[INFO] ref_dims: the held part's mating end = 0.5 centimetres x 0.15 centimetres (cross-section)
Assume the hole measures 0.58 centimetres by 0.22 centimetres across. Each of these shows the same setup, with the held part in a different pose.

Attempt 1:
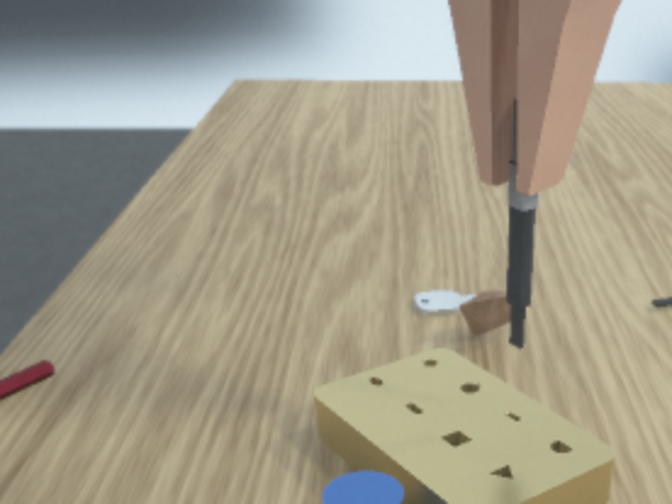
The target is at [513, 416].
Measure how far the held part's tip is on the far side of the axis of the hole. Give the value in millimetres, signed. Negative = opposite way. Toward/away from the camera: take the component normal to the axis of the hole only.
0.0

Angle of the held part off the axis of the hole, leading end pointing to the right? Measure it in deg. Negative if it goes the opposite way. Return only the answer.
0

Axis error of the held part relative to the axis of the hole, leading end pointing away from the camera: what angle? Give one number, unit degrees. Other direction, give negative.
0

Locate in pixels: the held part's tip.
[516, 345]

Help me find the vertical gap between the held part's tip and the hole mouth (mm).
24.2 mm

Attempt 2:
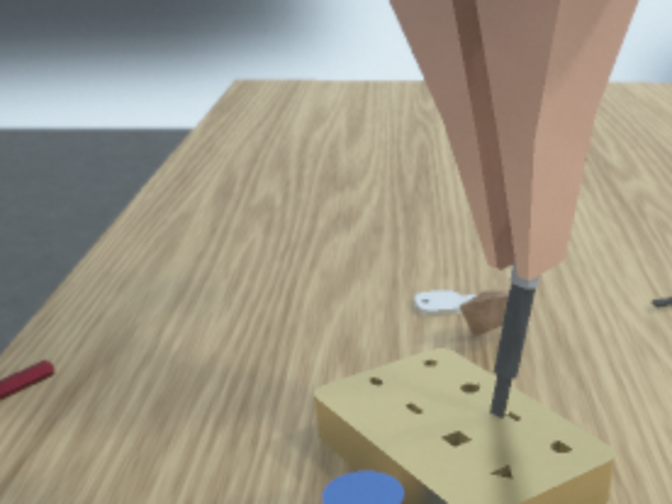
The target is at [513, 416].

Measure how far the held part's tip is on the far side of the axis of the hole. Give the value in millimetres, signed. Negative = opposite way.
-0.4

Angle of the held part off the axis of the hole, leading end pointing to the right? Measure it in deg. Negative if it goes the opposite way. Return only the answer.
-9

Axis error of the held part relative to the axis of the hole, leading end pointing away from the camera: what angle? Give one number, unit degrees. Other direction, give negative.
-8

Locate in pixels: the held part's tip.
[496, 415]

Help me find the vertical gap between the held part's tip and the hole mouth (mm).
0.3 mm

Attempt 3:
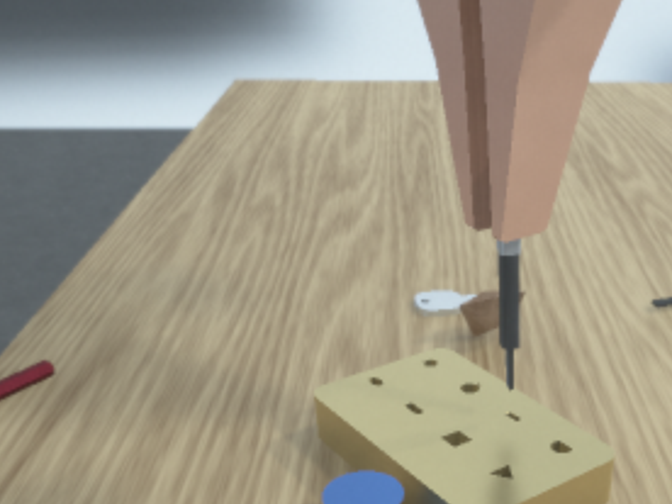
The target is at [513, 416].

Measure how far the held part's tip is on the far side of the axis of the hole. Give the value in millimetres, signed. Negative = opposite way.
-1.8

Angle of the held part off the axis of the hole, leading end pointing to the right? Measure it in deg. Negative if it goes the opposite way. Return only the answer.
2

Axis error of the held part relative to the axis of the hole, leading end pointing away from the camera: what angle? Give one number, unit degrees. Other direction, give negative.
-3

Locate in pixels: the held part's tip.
[509, 386]

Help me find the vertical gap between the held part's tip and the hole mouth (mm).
11.3 mm

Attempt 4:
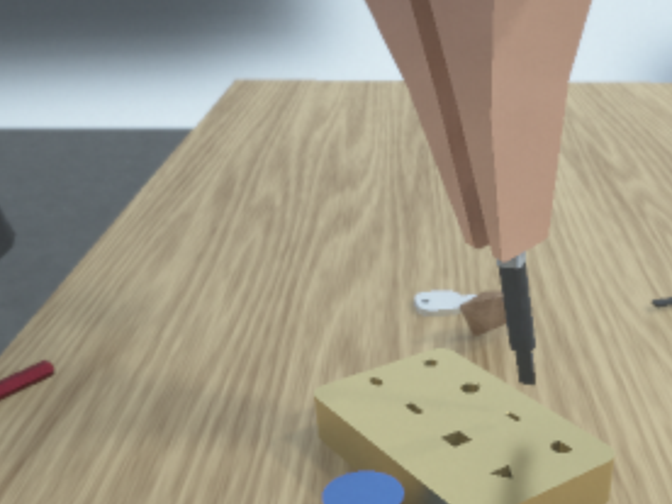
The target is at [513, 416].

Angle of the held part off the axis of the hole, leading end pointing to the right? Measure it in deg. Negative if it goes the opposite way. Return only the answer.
9

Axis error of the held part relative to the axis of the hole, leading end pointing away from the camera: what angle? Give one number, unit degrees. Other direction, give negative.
9

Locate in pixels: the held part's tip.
[527, 383]

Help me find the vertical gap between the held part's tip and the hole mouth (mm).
11.7 mm

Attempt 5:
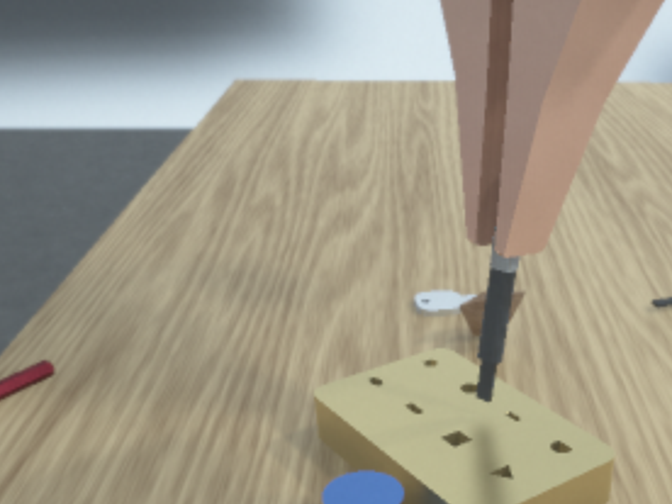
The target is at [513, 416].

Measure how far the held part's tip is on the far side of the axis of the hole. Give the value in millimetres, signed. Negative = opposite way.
0.6

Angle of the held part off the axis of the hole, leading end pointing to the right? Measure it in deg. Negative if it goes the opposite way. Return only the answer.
-7

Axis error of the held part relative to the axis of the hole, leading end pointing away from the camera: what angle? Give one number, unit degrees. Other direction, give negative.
-5

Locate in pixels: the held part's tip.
[483, 399]

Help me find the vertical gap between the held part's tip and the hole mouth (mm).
5.3 mm

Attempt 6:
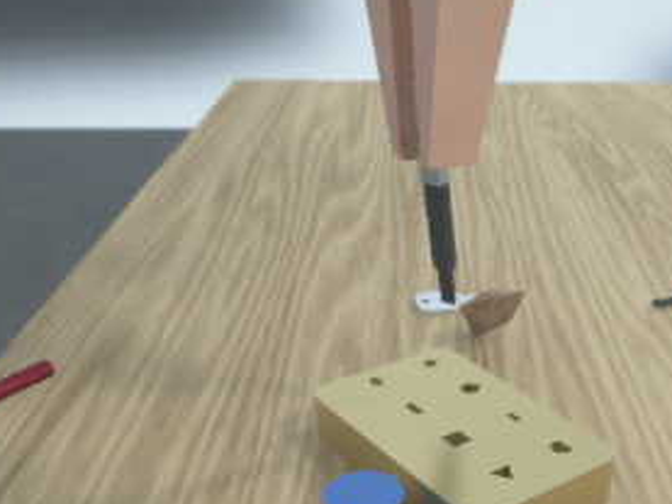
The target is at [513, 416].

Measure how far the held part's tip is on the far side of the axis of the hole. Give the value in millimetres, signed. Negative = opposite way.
23.7

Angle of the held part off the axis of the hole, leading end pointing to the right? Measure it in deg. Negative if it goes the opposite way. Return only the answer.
4

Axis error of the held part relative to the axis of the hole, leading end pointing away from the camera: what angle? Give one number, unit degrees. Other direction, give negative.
12

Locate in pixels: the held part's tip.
[448, 302]

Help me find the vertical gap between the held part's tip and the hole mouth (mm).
27.1 mm

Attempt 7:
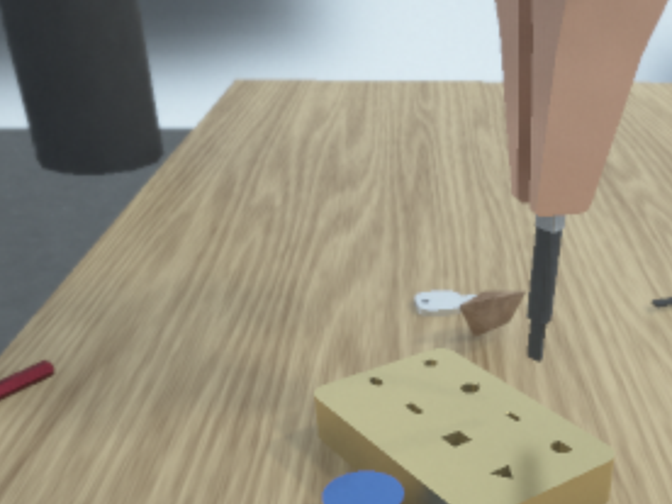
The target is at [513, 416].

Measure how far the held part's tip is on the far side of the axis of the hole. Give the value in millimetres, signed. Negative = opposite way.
5.8

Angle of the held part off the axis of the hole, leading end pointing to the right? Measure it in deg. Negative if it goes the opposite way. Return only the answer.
-3

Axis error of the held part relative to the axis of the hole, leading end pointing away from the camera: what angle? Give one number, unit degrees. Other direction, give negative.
2

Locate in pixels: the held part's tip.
[534, 358]

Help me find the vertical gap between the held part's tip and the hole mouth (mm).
17.2 mm

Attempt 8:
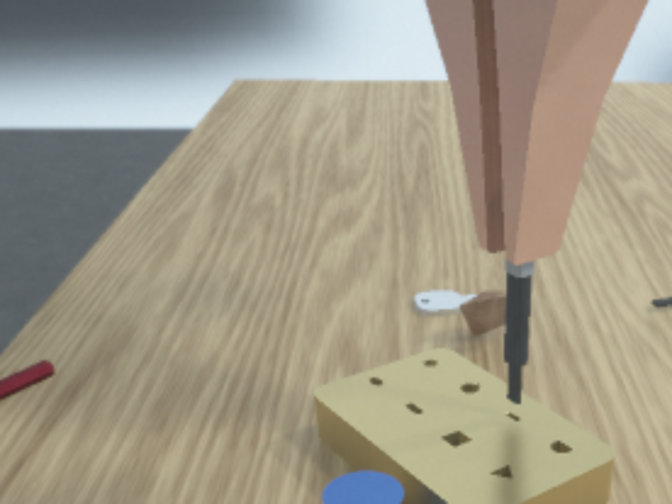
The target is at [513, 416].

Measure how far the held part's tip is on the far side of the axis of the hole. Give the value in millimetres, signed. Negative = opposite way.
0.0

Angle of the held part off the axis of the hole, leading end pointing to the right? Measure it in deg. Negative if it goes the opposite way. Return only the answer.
0

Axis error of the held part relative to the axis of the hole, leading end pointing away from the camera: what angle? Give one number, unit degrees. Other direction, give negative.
0

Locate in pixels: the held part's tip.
[513, 401]

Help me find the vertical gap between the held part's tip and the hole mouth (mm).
5.4 mm
